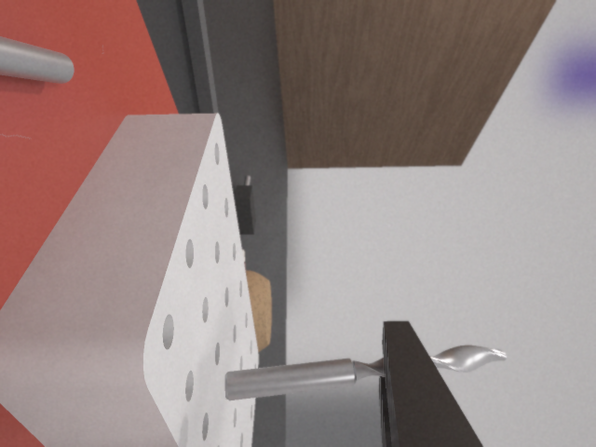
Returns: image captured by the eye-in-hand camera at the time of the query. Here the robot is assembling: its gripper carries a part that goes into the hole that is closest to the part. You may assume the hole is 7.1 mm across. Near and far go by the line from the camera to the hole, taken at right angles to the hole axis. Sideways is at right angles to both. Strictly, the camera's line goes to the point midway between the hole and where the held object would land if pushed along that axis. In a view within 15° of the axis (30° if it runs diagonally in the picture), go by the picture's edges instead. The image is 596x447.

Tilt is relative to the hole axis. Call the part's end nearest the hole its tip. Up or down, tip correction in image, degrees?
Up 6°
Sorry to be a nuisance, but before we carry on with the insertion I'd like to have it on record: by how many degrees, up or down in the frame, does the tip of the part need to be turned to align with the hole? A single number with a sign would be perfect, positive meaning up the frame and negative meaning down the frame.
+6°
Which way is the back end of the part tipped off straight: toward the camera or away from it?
The back end is tipped away from the camera.
